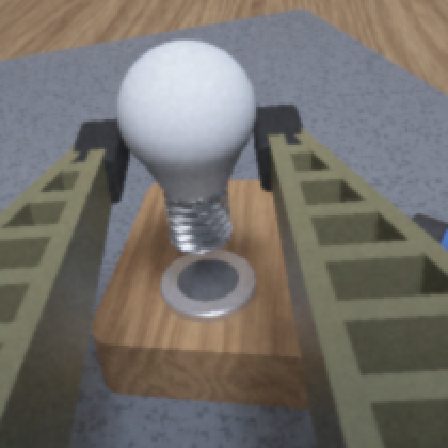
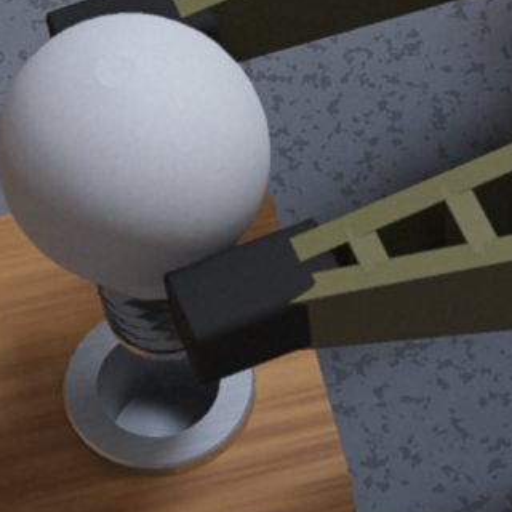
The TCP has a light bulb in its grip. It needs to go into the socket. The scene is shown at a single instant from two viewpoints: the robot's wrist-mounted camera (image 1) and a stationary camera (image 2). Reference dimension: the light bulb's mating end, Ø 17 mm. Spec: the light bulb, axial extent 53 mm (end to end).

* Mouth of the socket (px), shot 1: x=207, y=279
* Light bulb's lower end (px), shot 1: x=201, y=235
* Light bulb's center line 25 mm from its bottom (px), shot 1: x=191, y=153
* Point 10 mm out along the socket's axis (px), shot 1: x=204, y=251
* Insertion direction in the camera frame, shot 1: [0.10, 0.89, 0.45]
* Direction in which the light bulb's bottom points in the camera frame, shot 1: [0.10, 0.89, 0.45]
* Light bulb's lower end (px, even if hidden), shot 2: x=167, y=309
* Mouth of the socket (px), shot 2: x=158, y=381
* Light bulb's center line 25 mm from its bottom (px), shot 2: x=145, y=207
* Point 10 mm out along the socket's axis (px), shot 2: x=150, y=346
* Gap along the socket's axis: 18.1 mm
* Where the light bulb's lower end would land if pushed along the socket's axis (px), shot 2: x=181, y=374
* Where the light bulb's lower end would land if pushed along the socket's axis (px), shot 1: x=207, y=287
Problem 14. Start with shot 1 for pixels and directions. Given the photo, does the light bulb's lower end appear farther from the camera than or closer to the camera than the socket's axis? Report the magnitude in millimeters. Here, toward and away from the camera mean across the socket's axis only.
3.4 mm closer
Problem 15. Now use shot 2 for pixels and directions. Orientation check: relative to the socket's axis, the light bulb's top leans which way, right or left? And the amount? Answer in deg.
0 degrees
